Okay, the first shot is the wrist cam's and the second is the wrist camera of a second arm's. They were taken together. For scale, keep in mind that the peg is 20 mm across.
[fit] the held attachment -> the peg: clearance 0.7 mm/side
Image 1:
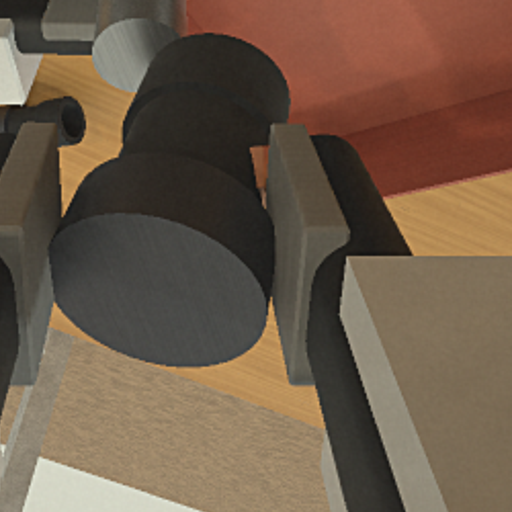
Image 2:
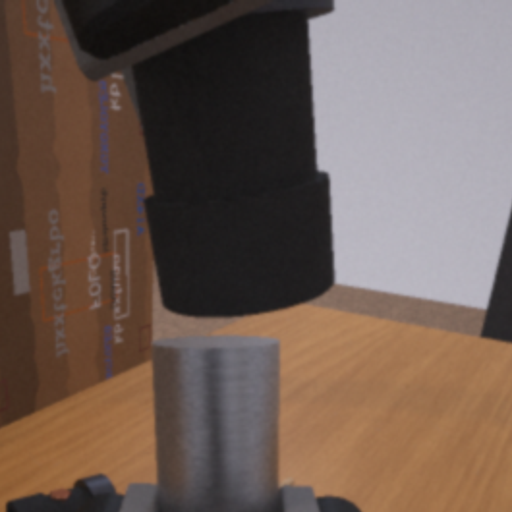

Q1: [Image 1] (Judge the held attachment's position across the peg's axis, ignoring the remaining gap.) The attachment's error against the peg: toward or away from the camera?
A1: Away

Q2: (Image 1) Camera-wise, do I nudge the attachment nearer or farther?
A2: nearer

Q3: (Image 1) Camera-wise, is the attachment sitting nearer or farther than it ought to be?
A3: farther

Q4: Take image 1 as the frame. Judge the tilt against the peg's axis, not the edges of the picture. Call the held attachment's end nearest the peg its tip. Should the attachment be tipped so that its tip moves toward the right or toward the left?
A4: Its tip should move toward the left.

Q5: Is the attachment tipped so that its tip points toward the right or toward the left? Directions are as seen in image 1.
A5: Its tip points toward the right.

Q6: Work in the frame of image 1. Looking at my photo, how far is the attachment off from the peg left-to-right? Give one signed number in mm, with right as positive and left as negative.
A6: +15.6 mm

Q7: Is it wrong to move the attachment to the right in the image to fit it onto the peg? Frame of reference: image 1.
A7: Yes

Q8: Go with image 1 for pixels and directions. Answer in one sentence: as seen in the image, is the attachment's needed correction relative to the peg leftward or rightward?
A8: Its needed correction is leftward.

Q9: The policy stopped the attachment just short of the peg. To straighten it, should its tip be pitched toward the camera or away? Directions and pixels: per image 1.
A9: Its tip should be pitched toward the camera.

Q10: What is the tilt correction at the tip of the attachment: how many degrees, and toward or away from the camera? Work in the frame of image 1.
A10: 6° toward the camera
